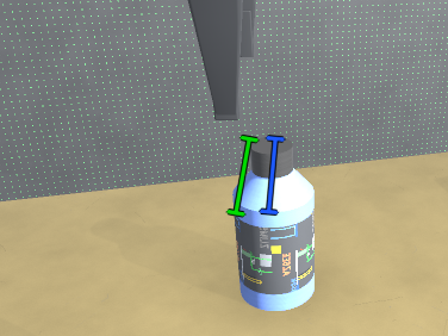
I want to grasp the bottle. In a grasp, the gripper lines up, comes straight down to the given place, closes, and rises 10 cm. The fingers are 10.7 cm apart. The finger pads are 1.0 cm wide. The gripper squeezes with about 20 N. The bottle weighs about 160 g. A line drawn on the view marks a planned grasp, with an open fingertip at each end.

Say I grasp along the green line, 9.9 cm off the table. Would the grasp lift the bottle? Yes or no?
No
